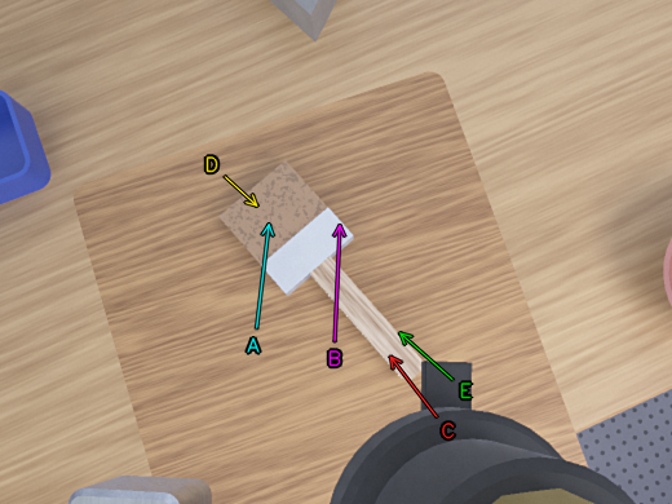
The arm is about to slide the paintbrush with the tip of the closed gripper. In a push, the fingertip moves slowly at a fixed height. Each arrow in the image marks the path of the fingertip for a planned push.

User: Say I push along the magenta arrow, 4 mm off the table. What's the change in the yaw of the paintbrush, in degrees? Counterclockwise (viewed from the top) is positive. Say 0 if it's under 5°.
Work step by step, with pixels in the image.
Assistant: The push goes from (334, 341) to (339, 225).
In the image, it goes mostly up.
The center of mass is at (314, 258).
The push's line passes right of the center of mass.
Pushing up, right of the center of mass, turns it counterclockwise.
Answer: 47
